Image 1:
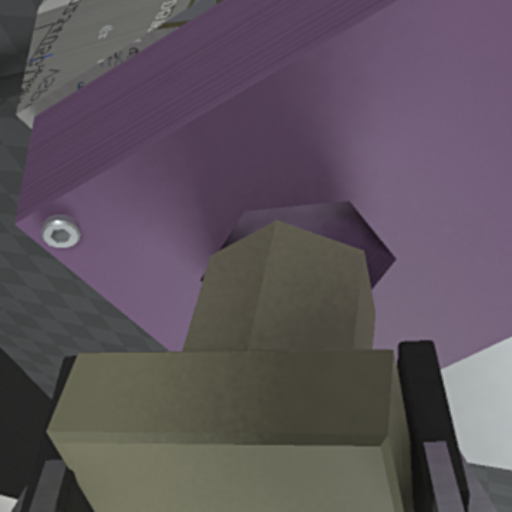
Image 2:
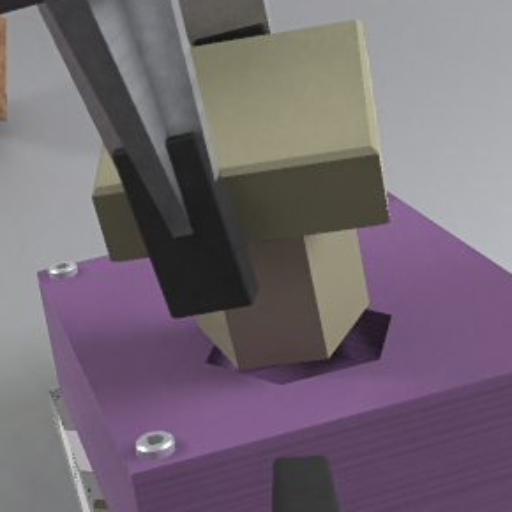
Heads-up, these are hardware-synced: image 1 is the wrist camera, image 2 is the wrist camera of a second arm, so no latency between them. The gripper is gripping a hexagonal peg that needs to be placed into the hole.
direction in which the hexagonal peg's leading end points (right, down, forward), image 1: [0.13, -0.63, 0.77]
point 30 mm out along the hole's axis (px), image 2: (279, 188)
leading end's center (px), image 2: (282, 314)
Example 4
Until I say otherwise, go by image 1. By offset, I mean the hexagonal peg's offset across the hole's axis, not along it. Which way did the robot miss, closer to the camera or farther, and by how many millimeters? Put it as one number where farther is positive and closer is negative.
-2.4 mm
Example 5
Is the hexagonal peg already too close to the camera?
Yes
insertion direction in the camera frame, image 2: [0.15, 0.94, 0.29]
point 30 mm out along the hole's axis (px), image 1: (322, 403)
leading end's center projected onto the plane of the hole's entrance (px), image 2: (286, 342)
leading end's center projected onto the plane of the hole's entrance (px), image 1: (290, 262)
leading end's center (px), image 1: (294, 284)
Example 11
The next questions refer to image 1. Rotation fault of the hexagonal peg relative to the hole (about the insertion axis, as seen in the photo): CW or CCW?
CW
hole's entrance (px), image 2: (299, 338)
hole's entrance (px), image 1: (299, 269)
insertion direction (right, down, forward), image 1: [-0.13, -0.62, 0.77]
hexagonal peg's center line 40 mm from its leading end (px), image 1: (256, 486)
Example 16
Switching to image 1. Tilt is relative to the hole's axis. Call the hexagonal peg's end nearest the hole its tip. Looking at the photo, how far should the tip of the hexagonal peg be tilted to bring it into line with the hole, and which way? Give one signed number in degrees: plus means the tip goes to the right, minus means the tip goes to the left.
-15°
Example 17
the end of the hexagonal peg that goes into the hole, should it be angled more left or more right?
left
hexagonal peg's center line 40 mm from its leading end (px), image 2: (242, 134)
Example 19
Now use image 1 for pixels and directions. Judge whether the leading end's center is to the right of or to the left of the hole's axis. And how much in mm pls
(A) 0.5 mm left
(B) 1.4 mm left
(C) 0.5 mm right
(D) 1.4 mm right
B
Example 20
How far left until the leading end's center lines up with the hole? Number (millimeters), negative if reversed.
-1.4
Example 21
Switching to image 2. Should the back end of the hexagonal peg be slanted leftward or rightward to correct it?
It should be slanted rightward.
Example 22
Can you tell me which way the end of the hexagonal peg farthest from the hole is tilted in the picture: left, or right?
Left
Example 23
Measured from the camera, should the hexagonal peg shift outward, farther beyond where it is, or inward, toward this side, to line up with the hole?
Outward
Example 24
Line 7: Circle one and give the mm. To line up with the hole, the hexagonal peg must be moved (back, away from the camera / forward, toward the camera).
Back, away from the camera, 1.1 mm
